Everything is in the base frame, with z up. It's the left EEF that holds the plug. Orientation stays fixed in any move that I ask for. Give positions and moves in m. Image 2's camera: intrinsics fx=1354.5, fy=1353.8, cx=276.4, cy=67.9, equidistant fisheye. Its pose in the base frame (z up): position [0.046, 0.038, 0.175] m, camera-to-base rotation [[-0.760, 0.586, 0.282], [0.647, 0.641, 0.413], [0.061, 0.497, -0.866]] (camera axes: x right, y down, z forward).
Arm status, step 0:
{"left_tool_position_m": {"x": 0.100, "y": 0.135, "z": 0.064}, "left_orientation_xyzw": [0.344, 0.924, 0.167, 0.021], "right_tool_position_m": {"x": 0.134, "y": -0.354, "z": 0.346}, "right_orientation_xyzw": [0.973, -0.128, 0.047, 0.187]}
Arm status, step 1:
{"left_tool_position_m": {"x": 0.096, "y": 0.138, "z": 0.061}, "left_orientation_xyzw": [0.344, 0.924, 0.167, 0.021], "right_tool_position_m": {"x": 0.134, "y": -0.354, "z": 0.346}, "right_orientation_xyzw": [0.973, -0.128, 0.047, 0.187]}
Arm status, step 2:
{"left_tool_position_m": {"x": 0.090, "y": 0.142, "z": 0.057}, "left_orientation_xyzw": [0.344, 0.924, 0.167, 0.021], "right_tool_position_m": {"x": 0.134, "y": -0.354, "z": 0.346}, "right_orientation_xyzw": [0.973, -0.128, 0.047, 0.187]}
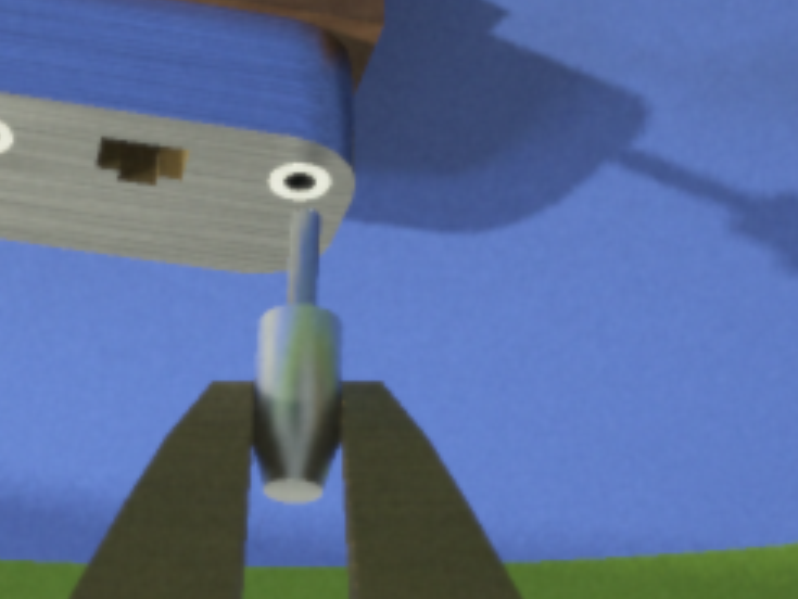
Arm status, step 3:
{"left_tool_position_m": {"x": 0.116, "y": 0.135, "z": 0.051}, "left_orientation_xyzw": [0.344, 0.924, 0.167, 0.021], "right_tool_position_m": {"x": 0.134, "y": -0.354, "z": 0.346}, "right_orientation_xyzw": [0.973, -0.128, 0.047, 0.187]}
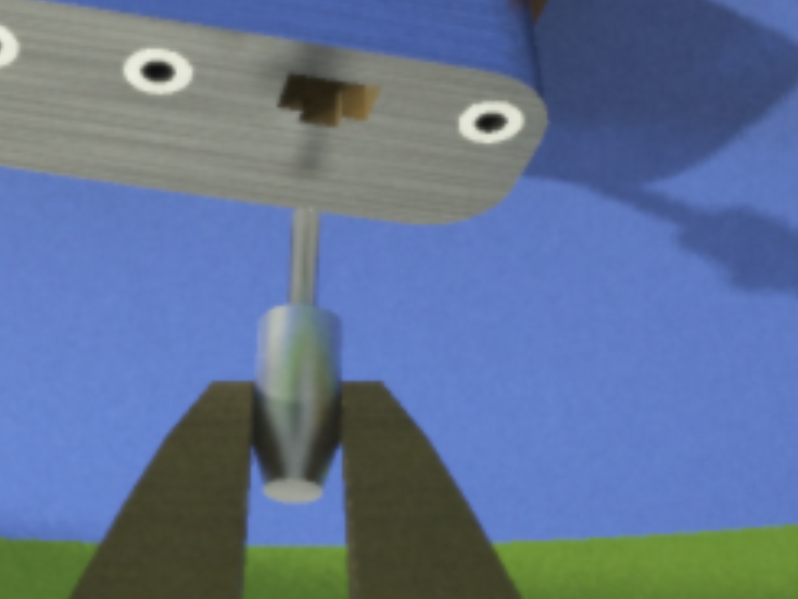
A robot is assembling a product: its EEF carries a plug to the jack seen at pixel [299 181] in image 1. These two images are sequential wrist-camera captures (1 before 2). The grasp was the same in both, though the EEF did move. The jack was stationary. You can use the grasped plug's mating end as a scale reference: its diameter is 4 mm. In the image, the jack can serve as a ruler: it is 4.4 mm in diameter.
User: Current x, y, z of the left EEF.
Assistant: {"x": 0.116, "y": 0.135, "z": 0.051}
